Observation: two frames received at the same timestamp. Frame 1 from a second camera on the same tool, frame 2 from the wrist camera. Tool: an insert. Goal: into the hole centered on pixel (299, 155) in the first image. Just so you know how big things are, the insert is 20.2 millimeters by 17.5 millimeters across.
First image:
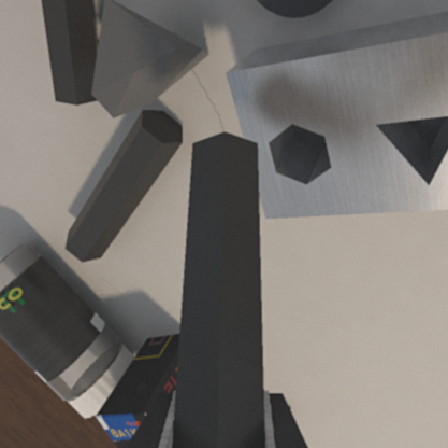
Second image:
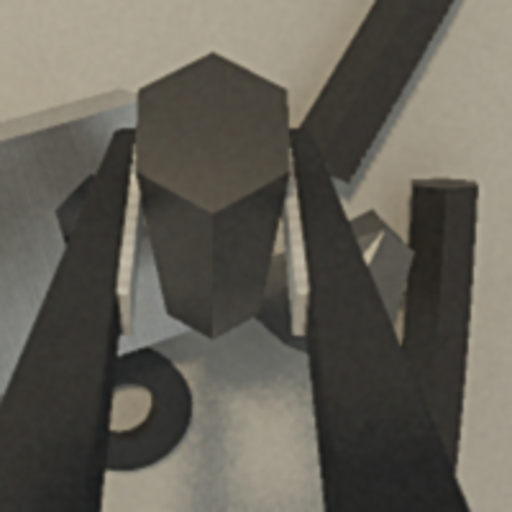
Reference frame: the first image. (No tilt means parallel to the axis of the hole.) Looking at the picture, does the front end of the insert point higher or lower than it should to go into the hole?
higher
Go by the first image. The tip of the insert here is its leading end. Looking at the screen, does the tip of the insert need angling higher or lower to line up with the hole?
Lower
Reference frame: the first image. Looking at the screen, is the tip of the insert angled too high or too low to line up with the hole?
Too high
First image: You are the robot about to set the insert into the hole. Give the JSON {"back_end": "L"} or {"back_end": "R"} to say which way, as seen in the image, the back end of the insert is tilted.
{"back_end": "R"}
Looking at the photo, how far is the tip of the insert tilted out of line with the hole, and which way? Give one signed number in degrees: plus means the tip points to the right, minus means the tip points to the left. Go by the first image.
-17°
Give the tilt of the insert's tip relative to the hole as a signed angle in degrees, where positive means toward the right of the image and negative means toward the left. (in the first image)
-17°
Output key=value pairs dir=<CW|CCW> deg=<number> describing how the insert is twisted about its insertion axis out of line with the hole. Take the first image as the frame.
dir=CW deg=20
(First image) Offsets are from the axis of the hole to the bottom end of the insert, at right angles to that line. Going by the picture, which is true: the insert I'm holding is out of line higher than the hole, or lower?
higher
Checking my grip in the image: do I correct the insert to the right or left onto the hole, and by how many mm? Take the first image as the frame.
Right, 15.3 mm
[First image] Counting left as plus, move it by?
-15.3 mm
